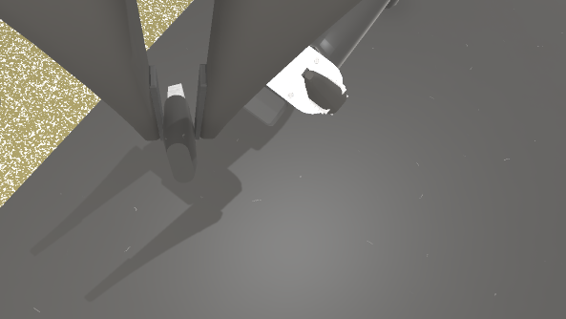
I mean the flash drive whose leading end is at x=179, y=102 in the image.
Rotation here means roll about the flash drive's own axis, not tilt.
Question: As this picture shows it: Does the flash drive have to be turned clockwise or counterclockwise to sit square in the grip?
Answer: Clockwise
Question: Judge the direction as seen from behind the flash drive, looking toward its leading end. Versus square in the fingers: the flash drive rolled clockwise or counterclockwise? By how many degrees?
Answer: 12 degrees counterclockwise
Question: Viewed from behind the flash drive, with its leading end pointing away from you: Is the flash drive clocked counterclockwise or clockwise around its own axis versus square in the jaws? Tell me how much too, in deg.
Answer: 12 degrees counterclockwise
